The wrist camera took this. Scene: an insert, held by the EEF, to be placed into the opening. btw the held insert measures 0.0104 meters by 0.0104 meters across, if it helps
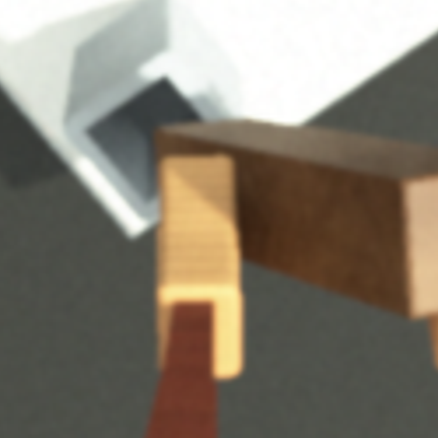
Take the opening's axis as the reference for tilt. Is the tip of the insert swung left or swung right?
It's swung left.

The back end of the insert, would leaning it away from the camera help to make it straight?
Yes

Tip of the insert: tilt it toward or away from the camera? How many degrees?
Toward, 20°

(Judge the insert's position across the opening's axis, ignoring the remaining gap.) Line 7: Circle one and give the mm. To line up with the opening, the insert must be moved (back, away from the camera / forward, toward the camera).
Back, away from the camera, 0.8 mm

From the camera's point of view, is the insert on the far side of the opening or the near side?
The near side

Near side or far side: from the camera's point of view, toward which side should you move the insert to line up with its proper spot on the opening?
Far side

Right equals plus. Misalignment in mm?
5.1 mm

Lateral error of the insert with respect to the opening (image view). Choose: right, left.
Right

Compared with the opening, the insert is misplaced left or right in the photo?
Right

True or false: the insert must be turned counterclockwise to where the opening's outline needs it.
True

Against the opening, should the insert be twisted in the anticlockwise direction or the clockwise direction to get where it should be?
anticlockwise

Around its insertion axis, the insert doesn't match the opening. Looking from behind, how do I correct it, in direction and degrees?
Counter-clockwise by 36°
